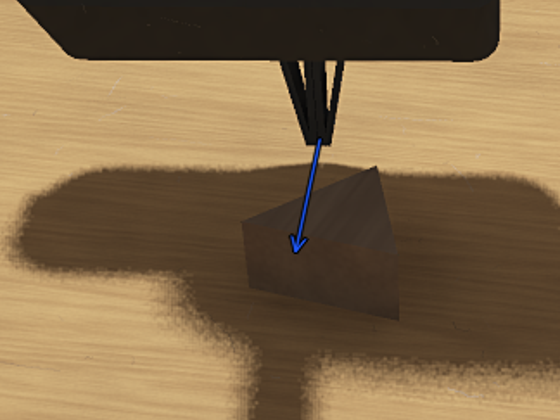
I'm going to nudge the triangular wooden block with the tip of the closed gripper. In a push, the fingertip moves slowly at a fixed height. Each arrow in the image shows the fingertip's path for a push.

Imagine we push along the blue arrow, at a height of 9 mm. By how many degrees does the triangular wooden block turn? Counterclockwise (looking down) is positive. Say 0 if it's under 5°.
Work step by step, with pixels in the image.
The push goes from (319, 139) to (295, 251).
In the image, it goes mostly down.
The center of mass is at (341, 245).
The push's line passes left of the center of mass.
Pushing down, left of the center of mass, turns it counterclockwise.
Answer: 29
